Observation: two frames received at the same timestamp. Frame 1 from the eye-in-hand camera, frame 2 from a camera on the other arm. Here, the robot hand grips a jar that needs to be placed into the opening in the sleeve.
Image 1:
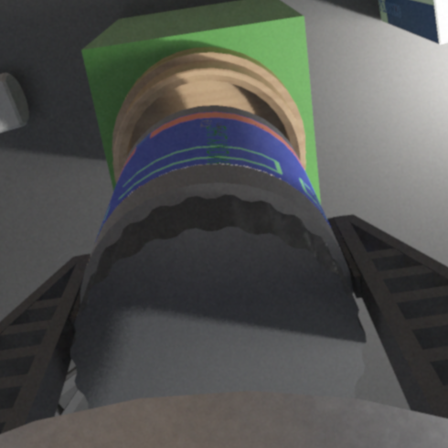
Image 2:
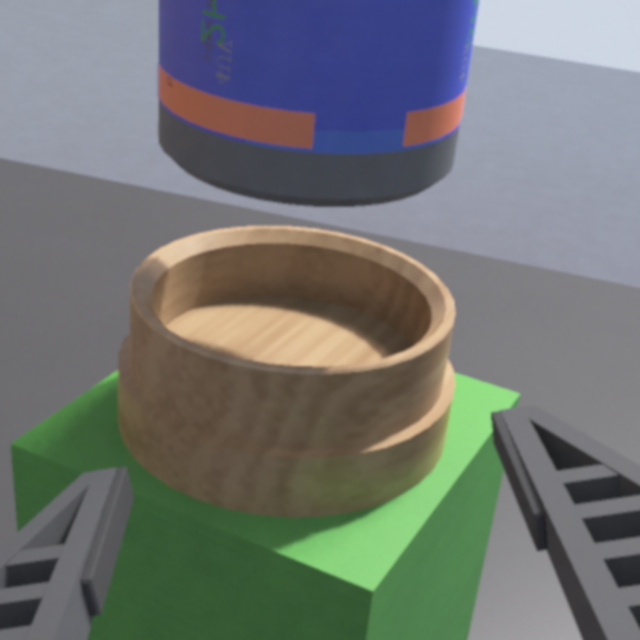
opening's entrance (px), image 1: (209, 166)
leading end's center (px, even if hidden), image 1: (212, 194)
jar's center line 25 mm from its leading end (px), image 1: (214, 237)
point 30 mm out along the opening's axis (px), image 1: (211, 206)
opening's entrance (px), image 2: (293, 289)
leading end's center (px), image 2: (306, 156)
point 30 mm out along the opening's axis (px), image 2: (308, 110)
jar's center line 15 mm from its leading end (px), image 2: (313, 57)
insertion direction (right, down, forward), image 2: [-0.09, 0.84, 0.53]
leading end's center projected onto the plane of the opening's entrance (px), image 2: (295, 288)
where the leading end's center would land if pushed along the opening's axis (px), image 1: (211, 165)

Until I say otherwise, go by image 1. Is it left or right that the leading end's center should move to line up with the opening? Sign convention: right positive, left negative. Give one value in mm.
-1

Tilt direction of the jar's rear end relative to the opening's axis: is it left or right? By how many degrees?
0°

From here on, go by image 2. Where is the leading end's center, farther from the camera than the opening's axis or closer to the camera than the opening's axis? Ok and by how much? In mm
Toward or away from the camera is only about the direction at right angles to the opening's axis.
0 mm
